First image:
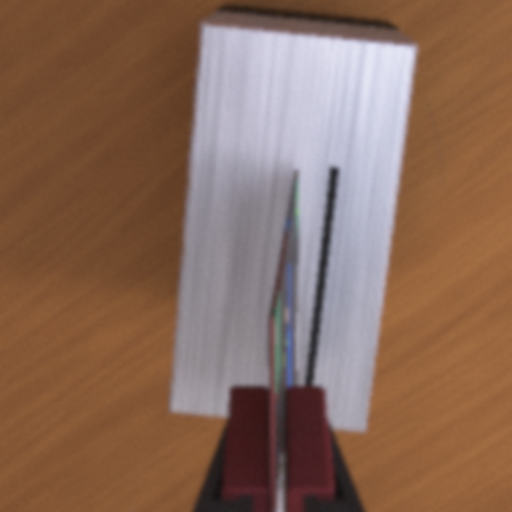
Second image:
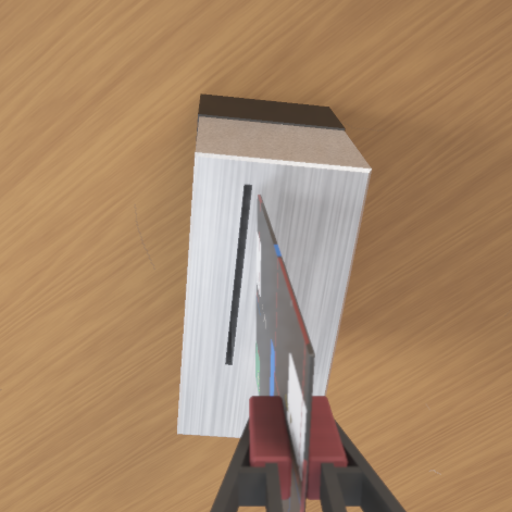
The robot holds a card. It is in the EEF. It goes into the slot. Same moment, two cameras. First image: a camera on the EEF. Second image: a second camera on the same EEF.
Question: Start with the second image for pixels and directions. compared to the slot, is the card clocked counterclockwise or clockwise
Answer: counterclockwise
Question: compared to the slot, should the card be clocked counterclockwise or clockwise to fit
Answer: clockwise
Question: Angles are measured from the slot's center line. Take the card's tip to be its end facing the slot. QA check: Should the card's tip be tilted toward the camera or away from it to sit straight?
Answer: The tip should be tilted 2° toward the camera.
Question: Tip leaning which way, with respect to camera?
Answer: Away from the camera.
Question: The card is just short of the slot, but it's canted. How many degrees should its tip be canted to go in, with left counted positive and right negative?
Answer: -2°
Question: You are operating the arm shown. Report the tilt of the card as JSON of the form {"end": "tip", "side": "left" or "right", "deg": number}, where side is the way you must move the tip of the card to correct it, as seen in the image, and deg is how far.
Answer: {"end": "tip", "side": "right", "deg": 2}
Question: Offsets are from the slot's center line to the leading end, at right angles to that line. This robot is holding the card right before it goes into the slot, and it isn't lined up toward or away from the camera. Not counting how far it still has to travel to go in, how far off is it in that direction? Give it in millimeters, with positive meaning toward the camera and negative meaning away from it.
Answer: -1.4 mm
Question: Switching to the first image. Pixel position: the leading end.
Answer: (296, 288)
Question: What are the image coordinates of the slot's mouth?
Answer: (320, 287)
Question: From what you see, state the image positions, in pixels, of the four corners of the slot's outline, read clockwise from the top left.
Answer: (329, 166), (339, 167), (312, 400), (302, 399)
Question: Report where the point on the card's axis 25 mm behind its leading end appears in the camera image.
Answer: (291, 332)
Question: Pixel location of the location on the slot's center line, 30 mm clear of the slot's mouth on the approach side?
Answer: (323, 334)
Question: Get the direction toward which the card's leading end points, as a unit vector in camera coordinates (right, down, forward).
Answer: [0.06, -0.27, 0.96]
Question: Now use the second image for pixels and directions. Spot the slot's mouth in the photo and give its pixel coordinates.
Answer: (237, 281)
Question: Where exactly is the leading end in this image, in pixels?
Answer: (257, 291)
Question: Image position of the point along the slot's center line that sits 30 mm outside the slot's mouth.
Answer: (240, 332)
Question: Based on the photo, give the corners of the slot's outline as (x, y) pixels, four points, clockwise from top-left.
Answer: (243, 184), (252, 185), (232, 364), (225, 364)
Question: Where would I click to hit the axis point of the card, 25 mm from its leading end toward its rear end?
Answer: (266, 331)
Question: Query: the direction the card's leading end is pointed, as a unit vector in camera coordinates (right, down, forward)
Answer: [-0.06, -0.49, 0.87]
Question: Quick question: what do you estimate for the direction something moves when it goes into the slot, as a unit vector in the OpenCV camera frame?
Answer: [-0.03, -0.52, 0.85]
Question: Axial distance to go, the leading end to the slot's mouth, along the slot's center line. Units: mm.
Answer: 4.4 mm
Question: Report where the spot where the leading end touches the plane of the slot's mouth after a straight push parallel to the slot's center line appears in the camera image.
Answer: (257, 284)
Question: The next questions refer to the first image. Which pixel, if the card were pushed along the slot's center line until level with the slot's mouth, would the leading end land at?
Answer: (296, 282)
